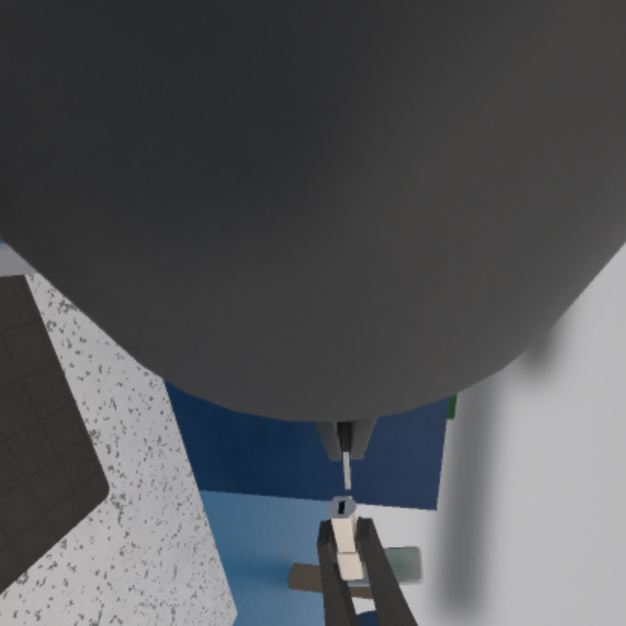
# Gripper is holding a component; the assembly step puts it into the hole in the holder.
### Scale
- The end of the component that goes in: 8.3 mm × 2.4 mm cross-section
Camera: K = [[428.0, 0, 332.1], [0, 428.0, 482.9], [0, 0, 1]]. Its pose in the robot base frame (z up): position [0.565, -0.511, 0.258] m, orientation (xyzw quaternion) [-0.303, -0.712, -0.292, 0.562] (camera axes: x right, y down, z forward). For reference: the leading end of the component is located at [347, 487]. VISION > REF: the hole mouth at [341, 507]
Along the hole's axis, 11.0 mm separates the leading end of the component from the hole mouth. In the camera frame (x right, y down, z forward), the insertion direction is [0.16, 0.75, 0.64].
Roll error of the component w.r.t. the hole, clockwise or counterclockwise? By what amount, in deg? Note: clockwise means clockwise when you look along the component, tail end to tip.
Unclear from this view: probably between 7° clockwise and 23° counterclockwise. I'd look again from closer, or from another side.
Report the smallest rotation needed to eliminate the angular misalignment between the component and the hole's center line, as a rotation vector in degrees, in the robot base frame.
[4, -1, 3]
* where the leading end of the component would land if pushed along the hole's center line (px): [351, 504]
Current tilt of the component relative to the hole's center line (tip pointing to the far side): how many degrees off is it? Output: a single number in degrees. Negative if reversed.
-2
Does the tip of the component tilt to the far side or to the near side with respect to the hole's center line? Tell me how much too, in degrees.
near side, 2°
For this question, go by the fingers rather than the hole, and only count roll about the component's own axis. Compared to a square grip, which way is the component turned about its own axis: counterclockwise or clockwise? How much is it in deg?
Can't tell exactly from this view: probably between 22° clockwise and 8° counterclockwise. A closer look or another angle would help.
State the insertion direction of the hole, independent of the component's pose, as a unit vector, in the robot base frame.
[0.15, 0.99, 0.08]
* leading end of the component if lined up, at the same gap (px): [338, 489]
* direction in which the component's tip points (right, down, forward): [0.07, 0.79, 0.61]
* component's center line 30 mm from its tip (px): [344, 430]
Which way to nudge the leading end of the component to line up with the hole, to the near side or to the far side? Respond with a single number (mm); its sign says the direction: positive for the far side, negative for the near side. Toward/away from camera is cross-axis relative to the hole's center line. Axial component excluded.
-0.5
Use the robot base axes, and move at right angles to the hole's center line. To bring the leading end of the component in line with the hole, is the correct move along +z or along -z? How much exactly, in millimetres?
-z, 4.2 mm
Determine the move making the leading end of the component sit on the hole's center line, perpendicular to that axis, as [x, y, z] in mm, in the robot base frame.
[1.9, 0.1, -4.2]
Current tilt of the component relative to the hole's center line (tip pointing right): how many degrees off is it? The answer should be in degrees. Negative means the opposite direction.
-5
